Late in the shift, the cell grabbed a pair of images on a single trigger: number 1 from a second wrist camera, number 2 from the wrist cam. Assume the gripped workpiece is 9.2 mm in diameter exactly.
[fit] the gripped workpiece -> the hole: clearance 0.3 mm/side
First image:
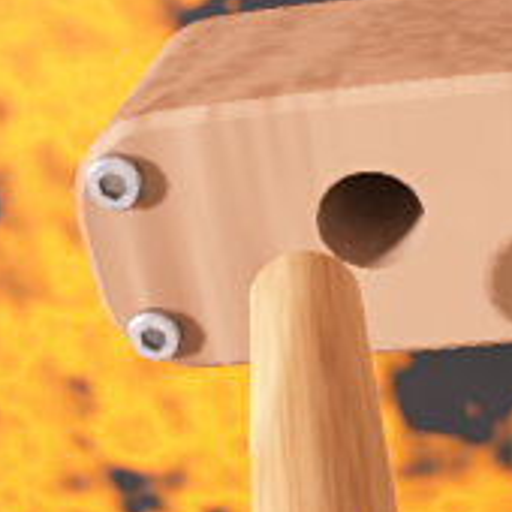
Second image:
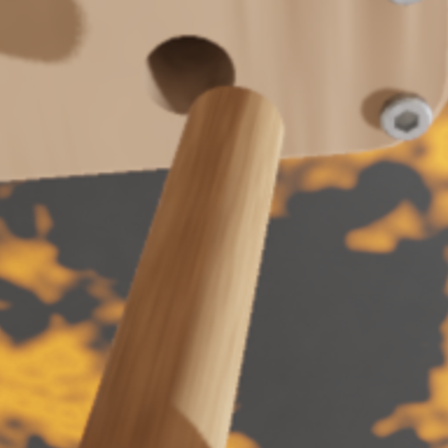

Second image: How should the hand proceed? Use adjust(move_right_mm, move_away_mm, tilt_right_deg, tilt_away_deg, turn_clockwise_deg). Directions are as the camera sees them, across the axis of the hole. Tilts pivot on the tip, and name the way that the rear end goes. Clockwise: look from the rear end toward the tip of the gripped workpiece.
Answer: adjust(-4.6, 1.4, 9, 0, 0)
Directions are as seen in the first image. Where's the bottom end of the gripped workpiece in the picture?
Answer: (305, 300)
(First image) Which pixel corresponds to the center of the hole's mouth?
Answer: (370, 221)
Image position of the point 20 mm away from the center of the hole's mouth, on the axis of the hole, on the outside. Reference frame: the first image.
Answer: (351, 339)
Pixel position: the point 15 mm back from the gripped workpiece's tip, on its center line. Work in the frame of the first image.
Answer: (314, 404)
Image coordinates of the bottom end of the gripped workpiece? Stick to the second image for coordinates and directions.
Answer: (234, 127)
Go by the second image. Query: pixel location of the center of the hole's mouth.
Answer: (188, 76)
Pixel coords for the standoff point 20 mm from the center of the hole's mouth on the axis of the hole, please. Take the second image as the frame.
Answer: (184, 192)
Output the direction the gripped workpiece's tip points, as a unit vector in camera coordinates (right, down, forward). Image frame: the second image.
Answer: [0.18, -0.55, 0.81]
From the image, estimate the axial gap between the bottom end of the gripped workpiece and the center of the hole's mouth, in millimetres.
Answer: 11.8
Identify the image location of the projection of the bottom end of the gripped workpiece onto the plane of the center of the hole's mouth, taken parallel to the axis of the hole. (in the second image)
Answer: (232, 64)
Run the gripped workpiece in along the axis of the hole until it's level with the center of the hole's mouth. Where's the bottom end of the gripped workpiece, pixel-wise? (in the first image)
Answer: (321, 235)
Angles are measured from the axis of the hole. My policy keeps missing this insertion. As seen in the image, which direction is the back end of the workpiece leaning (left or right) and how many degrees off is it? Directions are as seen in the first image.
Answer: Right, 8.9 degrees
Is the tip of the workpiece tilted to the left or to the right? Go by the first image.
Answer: The tip is tilted to the left.
